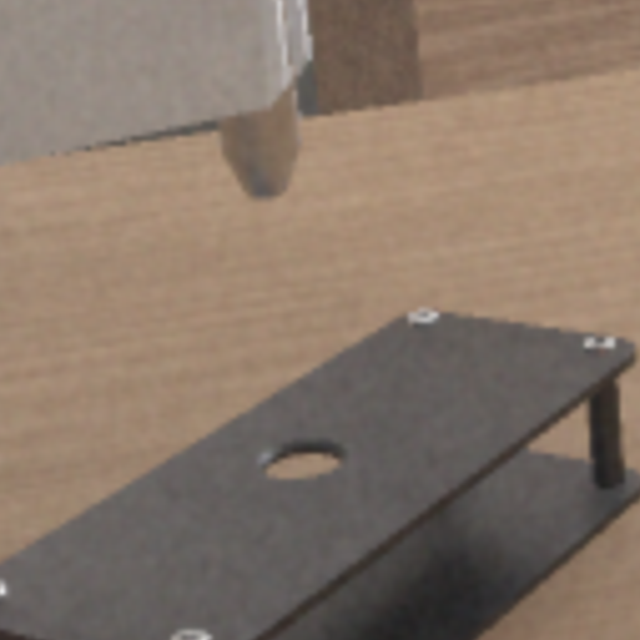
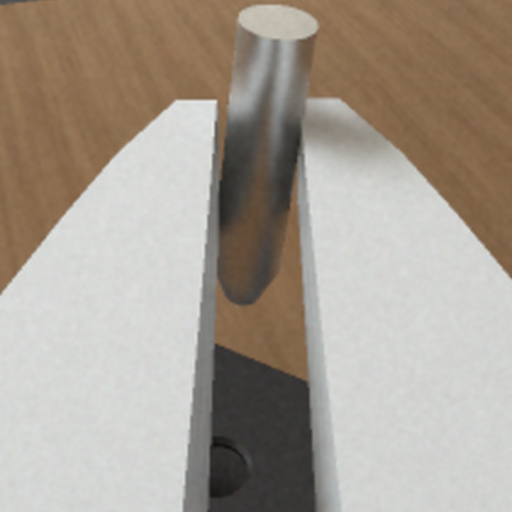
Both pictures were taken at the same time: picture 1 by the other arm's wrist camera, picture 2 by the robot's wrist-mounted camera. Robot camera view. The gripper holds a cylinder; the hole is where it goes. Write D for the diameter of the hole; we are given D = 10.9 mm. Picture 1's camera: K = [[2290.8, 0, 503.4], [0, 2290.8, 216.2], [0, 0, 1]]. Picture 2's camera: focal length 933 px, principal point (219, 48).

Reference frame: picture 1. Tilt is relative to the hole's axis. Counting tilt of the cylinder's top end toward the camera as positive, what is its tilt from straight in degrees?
4°
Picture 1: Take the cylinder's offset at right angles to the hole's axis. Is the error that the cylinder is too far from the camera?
No
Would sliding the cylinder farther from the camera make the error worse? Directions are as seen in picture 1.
No
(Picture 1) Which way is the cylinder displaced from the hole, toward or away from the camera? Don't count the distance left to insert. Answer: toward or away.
toward
